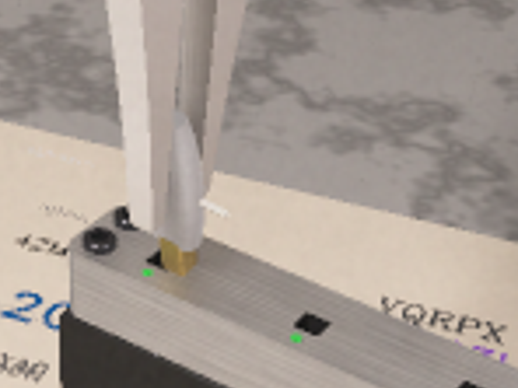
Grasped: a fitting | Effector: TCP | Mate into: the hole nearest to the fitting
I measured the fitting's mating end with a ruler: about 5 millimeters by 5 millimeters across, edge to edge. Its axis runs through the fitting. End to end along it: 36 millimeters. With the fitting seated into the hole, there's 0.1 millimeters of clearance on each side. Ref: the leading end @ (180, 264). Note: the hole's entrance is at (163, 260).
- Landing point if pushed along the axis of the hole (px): (180, 267)
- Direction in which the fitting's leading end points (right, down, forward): [0.03, 0.59, 0.81]

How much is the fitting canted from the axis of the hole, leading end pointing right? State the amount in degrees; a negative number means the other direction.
+6.7

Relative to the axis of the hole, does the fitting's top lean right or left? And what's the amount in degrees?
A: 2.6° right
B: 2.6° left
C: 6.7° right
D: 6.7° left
D
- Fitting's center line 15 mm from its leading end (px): (173, 205)
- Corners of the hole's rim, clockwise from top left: (144, 261), (160, 248), (183, 258), (167, 271)
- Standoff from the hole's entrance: 0.7 mm

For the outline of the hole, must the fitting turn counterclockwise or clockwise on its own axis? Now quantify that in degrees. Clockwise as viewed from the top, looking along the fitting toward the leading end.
Hard to tell from this view: somewhere between 39.0° clockwise and 14.0° counterclockwise. A closer look or another angle would help.

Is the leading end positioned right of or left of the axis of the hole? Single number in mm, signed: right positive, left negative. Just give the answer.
+3.1

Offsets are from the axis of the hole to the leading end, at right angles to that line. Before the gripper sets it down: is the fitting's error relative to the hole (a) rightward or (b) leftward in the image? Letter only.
a
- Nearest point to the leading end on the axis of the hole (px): (164, 257)

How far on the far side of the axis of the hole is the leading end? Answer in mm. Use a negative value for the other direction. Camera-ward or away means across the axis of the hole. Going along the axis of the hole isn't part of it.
-2.2

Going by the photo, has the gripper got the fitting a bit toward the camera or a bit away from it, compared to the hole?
A bit toward the camera, 2.2 mm.

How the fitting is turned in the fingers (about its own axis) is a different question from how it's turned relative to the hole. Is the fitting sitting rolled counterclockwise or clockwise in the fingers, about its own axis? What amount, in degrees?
Can't tell exactly from this view: probably between 11.0° clockwise and 42.0° counterclockwise. I'd look again from closer, or from another side.

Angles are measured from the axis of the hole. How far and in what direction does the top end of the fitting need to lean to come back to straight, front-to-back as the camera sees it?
10.1° away from the camera

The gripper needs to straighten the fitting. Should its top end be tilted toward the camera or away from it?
away
